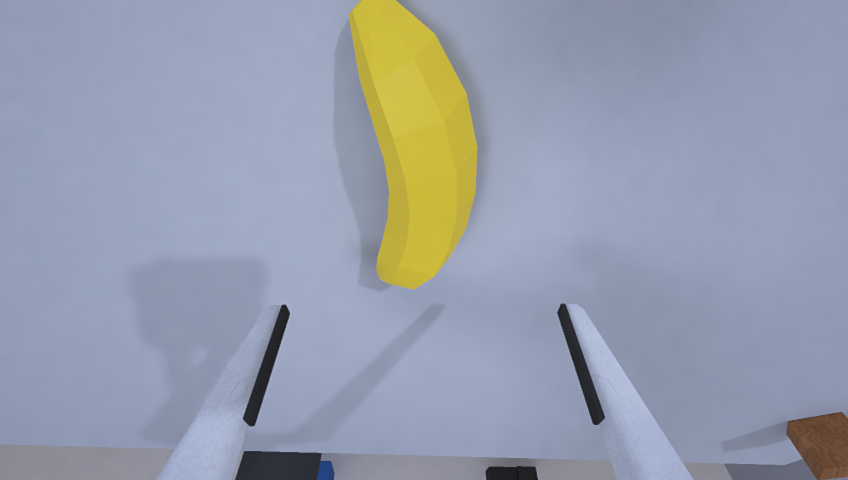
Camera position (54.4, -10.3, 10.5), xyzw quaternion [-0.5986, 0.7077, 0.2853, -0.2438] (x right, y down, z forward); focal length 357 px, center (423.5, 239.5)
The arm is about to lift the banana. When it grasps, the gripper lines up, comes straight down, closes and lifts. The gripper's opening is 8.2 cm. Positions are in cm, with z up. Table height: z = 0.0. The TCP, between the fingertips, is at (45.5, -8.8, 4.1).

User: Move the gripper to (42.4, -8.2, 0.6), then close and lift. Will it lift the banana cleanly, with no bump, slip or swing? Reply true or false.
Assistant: false

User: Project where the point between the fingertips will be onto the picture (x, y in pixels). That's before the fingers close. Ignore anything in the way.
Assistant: (422, 283)

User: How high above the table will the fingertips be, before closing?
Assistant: 0.6 cm
